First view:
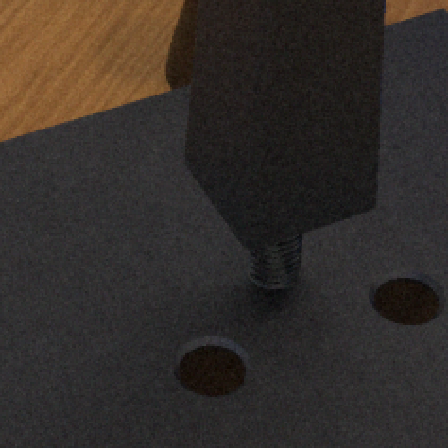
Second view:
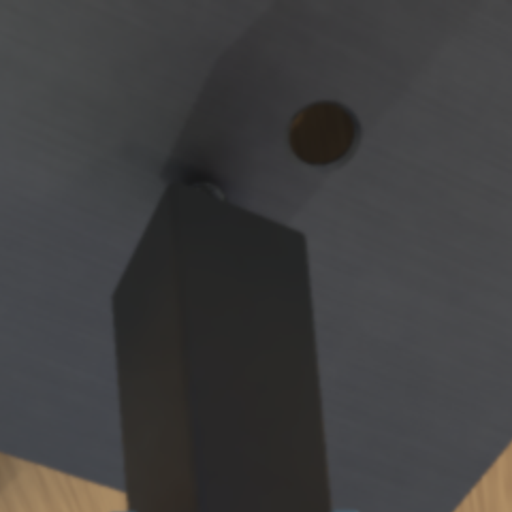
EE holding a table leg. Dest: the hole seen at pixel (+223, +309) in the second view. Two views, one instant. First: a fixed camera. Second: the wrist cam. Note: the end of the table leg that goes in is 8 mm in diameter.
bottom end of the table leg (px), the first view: (273, 272)
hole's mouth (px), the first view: (212, 366)
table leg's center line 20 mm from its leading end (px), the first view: (280, 172)
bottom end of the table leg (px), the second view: (201, 205)
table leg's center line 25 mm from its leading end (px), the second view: (209, 297)
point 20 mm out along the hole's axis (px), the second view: (231, 384)
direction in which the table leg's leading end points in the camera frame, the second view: [0.00, -0.67, 0.74]
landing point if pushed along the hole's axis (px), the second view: (201, 201)
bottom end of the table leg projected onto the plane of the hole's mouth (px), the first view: (272, 278)
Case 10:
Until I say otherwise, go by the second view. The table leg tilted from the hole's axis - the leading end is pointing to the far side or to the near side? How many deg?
0°
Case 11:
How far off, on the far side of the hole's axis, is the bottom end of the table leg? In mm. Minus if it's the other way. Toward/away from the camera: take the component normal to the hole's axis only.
-19.3
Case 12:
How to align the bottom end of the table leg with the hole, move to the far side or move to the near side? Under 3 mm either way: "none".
far side
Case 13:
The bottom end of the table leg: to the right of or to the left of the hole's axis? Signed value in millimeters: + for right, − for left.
-1.9
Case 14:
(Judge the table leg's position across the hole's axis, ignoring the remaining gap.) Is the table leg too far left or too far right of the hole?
left
